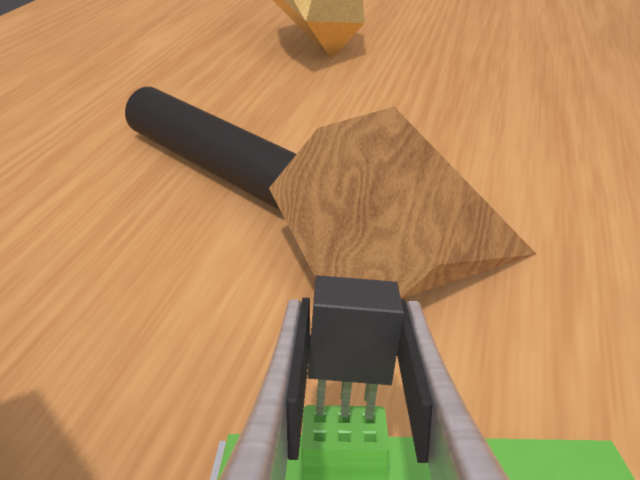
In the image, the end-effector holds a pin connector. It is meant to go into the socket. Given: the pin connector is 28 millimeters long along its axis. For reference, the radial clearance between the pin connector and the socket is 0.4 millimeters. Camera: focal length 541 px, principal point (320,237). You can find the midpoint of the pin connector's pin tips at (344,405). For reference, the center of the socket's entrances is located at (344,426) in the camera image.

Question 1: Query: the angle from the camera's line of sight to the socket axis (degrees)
46 deg
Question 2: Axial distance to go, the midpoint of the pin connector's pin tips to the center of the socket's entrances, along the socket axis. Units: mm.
2.3 mm
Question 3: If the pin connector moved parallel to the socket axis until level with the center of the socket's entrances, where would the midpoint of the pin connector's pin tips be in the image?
(343,414)
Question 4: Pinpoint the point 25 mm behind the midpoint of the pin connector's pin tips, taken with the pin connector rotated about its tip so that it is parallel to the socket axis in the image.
(346,303)
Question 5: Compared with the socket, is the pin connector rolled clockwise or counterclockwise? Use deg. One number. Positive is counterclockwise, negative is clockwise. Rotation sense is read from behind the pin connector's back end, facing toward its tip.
0
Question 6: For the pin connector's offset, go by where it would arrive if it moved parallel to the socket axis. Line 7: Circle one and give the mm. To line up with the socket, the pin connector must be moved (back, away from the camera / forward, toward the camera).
Forward, toward the camera, 3.6 mm
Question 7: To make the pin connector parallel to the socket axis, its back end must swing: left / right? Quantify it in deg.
left, 4 deg
